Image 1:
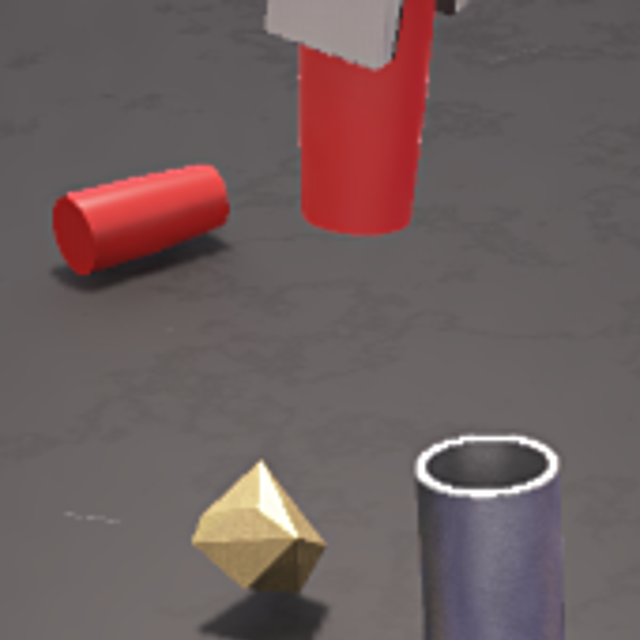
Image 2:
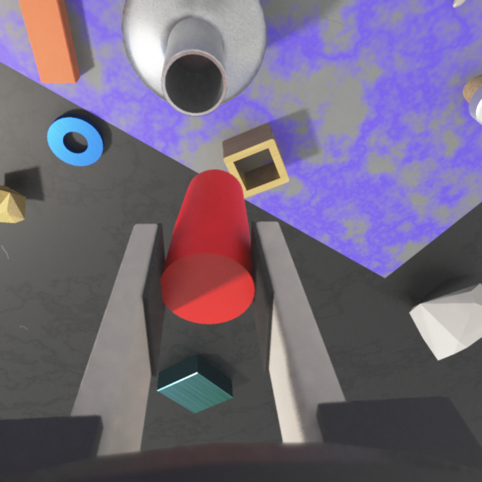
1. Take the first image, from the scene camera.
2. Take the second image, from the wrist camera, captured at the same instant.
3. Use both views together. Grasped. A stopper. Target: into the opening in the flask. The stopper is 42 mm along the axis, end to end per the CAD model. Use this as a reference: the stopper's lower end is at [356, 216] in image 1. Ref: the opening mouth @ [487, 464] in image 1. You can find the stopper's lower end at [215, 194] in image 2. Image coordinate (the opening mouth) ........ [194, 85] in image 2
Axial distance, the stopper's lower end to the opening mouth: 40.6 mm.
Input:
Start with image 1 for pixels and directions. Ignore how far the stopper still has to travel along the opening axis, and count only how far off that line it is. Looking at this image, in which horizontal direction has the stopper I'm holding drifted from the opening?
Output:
To the left.
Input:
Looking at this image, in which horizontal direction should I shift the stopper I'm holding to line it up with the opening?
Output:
To the right.
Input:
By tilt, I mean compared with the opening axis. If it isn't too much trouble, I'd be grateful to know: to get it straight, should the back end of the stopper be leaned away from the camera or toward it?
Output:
Toward
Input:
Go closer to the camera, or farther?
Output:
Closer.
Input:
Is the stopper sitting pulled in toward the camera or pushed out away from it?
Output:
Pushed out away from the camera, 2.1 mm.
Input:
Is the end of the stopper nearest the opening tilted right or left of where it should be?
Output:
left
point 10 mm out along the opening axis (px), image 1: [484, 405]
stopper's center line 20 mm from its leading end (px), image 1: [362, 86]
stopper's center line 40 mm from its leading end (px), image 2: [207, 285]
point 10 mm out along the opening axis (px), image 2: [194, 96]
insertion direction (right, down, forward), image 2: [-0.07, -0.65, 0.75]
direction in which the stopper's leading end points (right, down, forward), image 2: [0.00, -0.59, 0.81]
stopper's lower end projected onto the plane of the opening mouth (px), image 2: [212, 132]
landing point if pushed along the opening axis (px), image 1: [371, 464]
